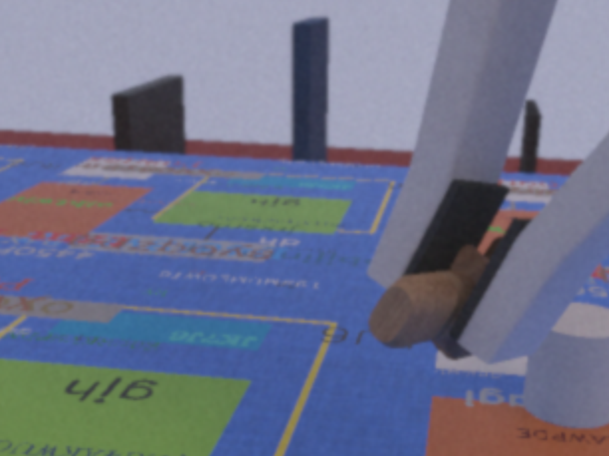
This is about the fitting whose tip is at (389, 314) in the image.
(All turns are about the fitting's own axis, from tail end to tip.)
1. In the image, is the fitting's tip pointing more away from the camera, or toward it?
toward
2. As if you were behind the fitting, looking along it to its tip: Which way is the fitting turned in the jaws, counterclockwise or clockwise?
counterclockwise
